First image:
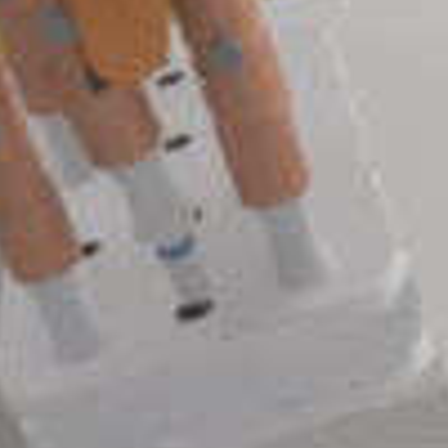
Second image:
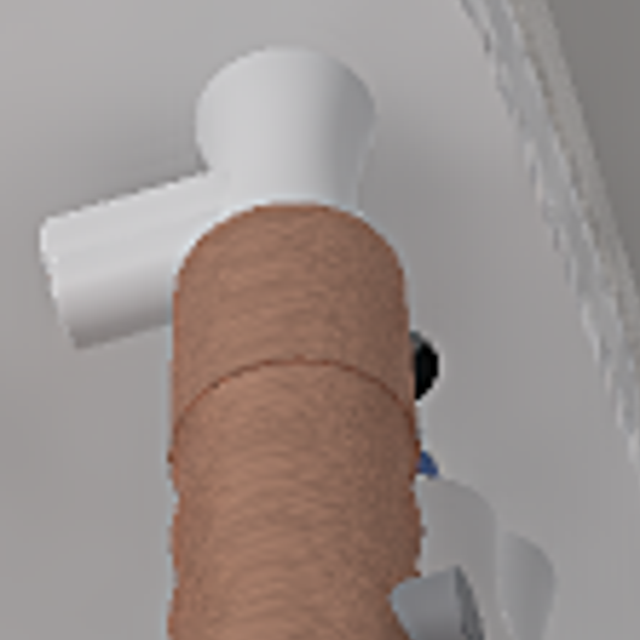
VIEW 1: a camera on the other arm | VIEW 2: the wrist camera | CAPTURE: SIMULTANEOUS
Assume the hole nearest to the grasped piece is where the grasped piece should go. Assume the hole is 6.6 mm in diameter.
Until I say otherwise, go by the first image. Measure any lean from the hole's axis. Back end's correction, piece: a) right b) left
a
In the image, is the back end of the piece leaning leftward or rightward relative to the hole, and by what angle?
Leftward, 4°
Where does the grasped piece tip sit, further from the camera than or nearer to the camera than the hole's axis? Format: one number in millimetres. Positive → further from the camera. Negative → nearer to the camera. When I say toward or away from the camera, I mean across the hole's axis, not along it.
1.8
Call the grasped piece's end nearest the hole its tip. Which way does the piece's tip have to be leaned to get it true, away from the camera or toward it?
Toward
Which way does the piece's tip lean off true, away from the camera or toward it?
Away
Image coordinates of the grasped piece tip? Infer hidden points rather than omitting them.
(198, 291)
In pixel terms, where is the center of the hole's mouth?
(194, 309)
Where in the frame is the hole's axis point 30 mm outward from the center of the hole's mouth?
(132, 154)
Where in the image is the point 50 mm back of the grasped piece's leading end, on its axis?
(81, 53)
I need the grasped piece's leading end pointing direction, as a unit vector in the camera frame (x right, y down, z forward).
[0.31, 0.75, 0.59]
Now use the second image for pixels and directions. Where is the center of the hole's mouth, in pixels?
(385, 368)
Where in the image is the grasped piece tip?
(347, 378)
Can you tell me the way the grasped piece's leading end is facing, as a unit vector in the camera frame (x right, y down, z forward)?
[-0.27, -0.44, 0.86]
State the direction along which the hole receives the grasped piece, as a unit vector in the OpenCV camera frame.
[-0.09, -0.46, 0.89]
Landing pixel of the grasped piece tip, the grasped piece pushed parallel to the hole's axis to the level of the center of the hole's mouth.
(346, 359)
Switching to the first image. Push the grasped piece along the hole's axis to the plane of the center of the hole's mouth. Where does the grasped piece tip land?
(202, 301)
